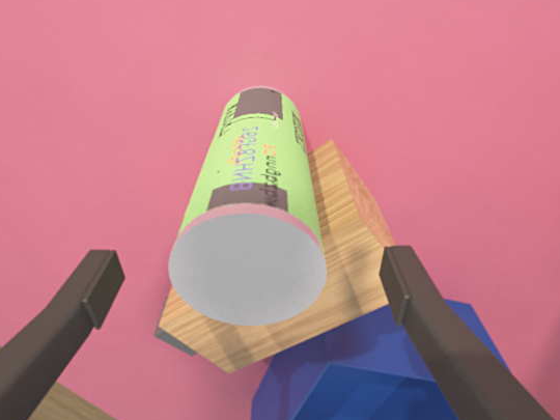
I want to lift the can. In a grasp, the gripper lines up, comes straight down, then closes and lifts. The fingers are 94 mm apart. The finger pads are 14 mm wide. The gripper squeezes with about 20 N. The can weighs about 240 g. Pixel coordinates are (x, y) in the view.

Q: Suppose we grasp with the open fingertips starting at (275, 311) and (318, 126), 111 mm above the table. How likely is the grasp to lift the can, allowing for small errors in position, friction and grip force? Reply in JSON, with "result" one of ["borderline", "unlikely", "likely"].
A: {"result": "borderline"}
